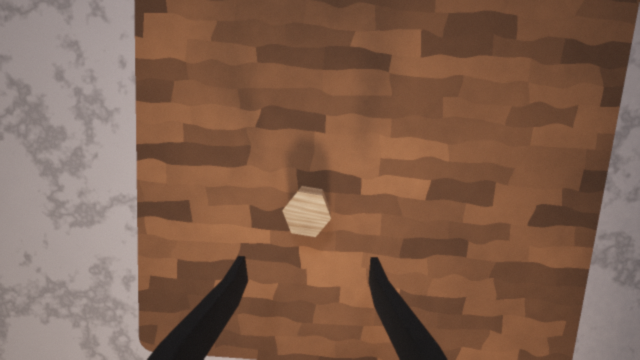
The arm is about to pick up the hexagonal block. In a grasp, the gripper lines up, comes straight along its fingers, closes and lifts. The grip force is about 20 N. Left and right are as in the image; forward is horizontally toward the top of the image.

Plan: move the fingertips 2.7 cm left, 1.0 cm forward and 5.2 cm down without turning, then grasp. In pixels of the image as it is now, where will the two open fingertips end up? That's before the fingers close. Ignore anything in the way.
[233, 229] and [325, 229]

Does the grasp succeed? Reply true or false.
false
